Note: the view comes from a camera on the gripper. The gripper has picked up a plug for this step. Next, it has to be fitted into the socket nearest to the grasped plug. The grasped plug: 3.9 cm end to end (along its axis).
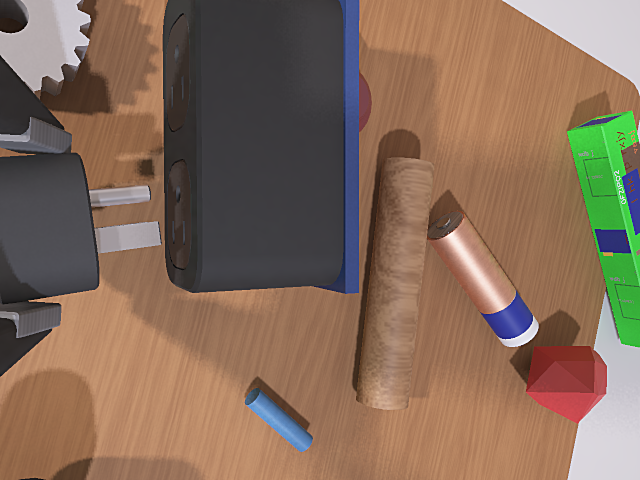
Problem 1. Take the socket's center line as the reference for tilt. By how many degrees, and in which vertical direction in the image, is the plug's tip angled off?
7° up
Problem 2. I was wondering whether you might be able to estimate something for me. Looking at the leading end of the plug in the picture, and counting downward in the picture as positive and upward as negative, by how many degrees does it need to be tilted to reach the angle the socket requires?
+7°
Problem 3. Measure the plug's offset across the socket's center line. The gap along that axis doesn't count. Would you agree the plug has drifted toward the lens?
Yes
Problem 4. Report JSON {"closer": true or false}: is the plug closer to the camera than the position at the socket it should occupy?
{"closer": true}
